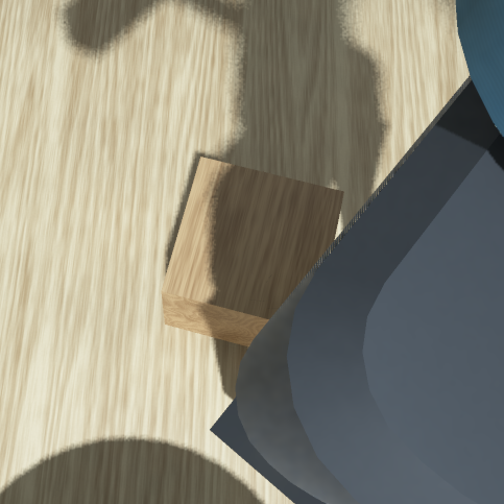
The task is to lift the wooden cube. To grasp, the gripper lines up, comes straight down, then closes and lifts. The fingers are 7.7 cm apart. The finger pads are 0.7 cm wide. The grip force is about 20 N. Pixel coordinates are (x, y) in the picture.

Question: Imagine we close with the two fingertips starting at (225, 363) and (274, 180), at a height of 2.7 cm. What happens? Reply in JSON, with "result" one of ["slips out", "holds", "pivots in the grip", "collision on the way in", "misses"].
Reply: {"result": "holds"}
